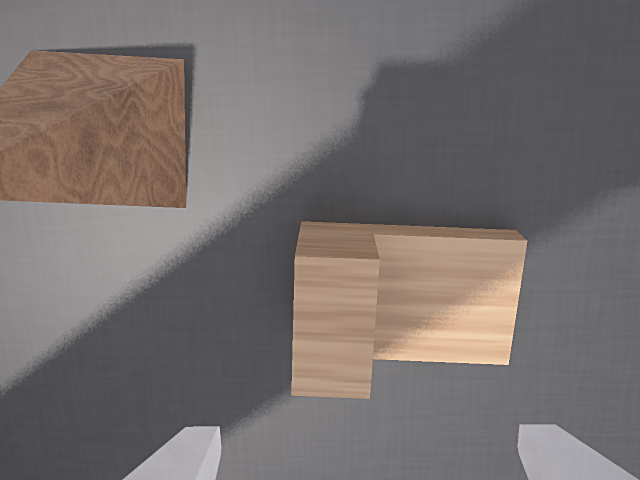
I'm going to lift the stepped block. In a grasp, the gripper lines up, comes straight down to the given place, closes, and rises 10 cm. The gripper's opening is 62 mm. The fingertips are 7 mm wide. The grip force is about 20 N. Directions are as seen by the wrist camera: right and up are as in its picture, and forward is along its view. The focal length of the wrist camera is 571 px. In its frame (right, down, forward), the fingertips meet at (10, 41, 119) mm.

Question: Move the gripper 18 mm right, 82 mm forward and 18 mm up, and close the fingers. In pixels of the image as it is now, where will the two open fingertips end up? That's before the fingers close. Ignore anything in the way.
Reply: (312, 306) and (489, 304)

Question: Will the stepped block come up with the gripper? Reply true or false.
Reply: false
